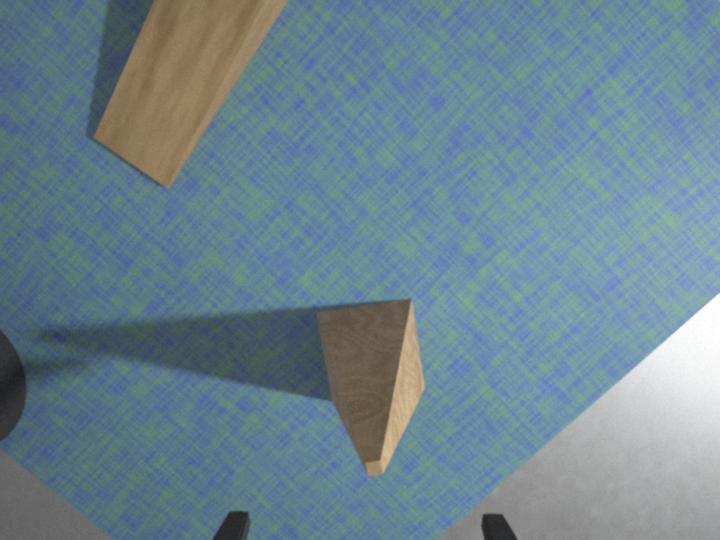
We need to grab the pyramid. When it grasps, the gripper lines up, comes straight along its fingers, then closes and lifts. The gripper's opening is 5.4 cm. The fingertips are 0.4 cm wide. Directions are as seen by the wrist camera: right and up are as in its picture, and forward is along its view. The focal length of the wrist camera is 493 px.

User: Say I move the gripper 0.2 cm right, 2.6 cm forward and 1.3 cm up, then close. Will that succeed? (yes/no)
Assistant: yes

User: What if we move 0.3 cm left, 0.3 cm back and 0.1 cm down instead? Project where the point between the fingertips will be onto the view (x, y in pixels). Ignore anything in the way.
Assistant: [350, 530]
